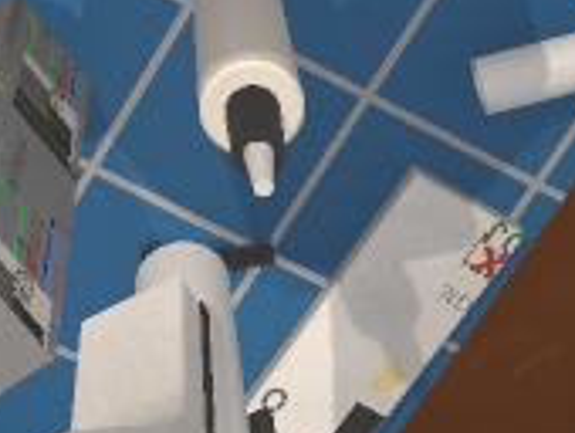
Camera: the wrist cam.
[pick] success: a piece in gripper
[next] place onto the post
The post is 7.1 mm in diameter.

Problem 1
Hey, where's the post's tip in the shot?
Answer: (263, 188)
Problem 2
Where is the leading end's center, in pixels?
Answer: (182, 280)
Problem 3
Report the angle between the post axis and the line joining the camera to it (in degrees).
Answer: 28.9 degrees
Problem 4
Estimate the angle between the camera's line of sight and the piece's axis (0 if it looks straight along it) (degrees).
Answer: 35.2 degrees
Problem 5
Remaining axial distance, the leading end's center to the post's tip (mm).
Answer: 0 mm
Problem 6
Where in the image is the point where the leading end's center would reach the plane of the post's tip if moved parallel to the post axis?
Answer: (182, 278)
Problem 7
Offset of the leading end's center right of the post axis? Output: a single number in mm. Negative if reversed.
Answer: -10
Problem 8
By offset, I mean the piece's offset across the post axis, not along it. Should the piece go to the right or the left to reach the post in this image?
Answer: The right
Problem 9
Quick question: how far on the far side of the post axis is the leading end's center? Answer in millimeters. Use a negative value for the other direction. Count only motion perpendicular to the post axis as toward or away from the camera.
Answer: 11
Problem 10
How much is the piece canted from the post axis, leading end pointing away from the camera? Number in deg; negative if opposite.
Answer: -2.9
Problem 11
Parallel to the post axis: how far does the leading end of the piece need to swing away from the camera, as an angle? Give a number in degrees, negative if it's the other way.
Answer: 2.9
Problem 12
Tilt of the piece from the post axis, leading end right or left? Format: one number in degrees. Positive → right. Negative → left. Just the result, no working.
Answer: -1.8
